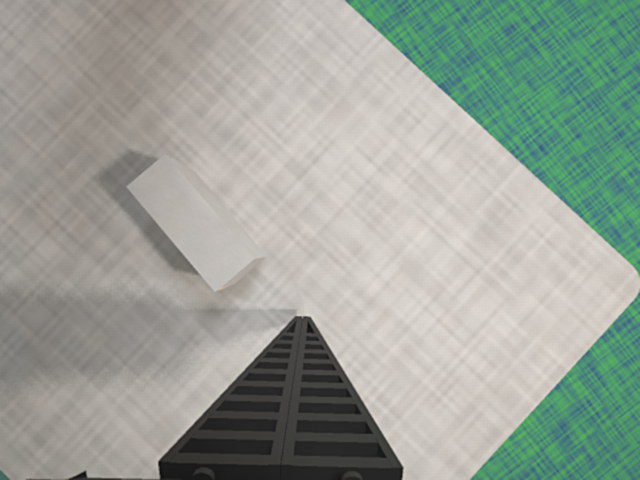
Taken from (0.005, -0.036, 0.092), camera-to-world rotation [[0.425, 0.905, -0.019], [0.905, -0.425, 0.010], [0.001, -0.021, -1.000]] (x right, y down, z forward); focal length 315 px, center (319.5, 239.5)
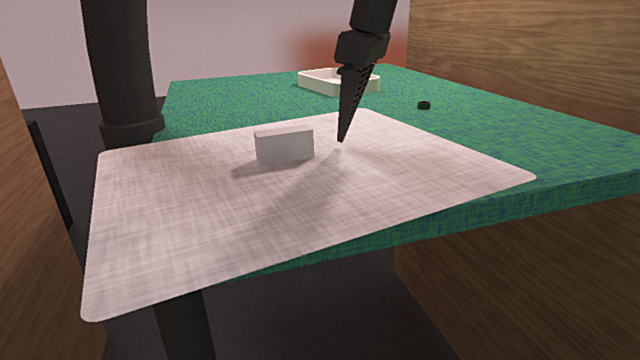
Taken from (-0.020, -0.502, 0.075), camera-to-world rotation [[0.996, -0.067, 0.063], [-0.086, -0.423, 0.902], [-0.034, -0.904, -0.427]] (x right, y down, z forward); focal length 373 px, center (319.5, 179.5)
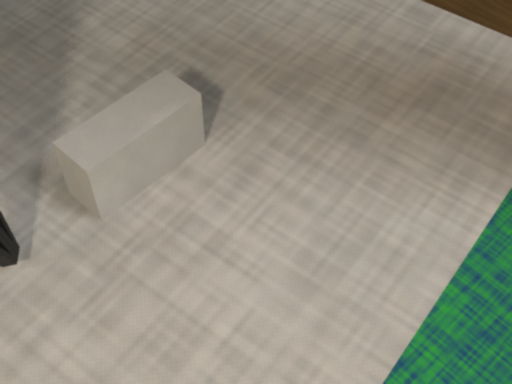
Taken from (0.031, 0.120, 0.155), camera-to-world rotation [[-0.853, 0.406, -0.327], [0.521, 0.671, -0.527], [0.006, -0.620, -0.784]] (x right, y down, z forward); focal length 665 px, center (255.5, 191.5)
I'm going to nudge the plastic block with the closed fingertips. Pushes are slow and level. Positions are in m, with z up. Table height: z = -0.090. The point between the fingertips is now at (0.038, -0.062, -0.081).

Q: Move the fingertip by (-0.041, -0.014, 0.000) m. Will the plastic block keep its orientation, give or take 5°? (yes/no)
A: yes

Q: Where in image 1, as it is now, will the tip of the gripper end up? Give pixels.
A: (246, 264)
